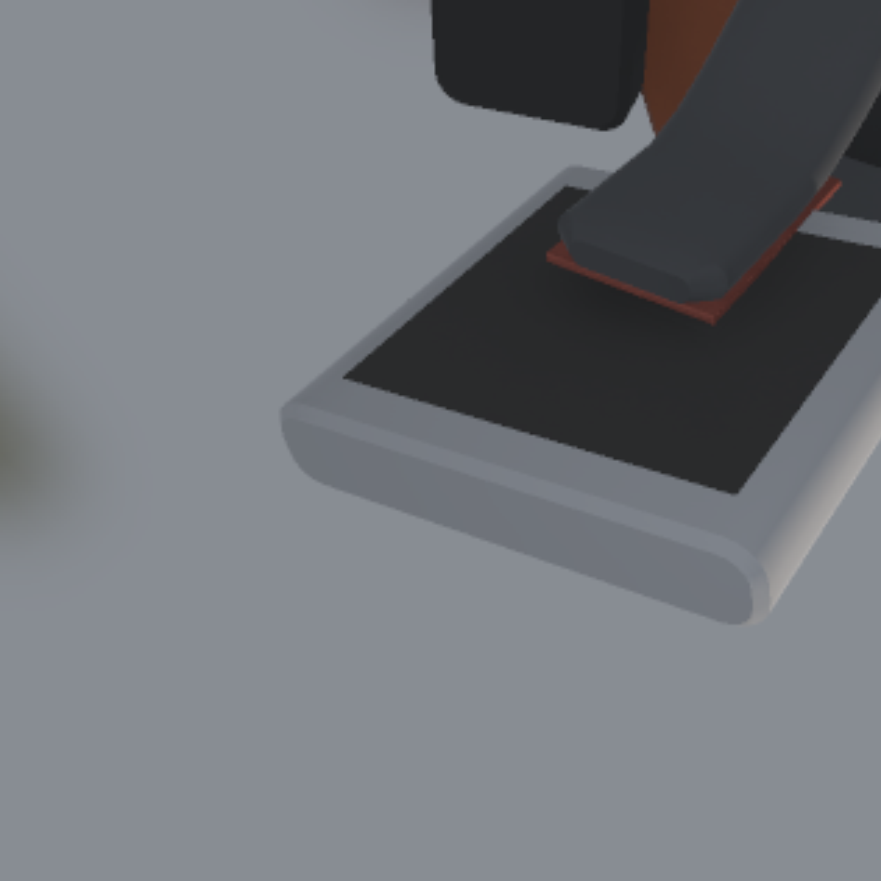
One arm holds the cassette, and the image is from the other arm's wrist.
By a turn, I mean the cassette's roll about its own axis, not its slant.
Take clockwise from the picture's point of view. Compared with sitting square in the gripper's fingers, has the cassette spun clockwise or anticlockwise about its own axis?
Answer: Anticlockwise
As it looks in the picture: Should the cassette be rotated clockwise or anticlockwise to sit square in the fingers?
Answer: Clockwise
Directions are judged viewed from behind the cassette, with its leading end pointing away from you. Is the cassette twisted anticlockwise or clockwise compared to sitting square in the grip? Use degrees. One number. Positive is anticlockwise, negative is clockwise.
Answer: -9.5
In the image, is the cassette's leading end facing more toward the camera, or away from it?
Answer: Toward
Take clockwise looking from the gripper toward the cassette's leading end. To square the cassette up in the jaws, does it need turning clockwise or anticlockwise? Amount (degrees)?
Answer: 9.5° anticlockwise
